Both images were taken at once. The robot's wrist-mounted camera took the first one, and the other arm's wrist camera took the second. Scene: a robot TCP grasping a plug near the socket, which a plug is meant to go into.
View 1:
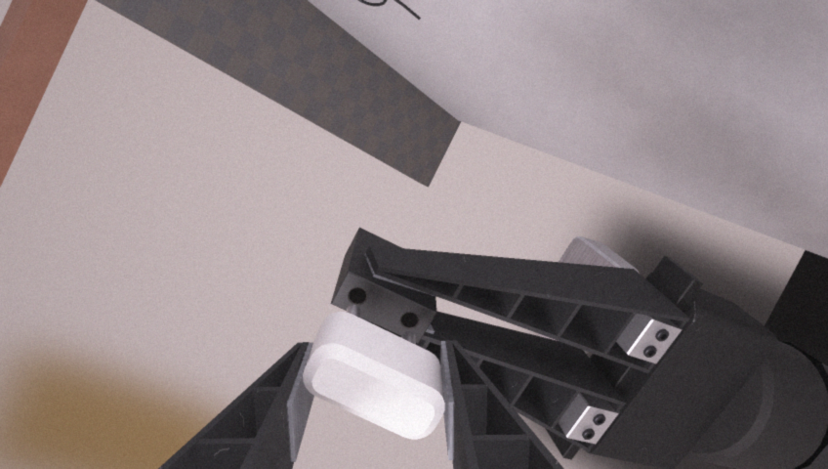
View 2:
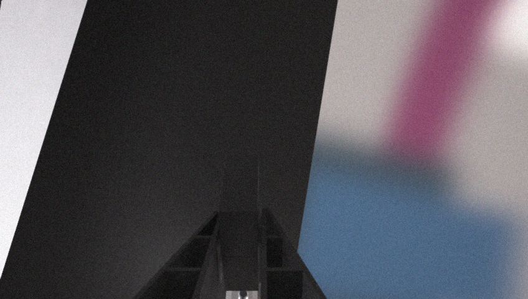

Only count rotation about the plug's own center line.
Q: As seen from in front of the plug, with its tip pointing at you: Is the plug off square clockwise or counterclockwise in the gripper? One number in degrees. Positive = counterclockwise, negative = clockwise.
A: 28.3
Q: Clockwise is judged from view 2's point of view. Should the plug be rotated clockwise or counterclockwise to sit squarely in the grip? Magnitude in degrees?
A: Clockwise, 28.3°
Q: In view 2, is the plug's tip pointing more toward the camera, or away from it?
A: Toward
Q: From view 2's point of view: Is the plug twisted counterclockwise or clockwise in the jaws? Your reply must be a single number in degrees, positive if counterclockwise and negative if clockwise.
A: 28.3
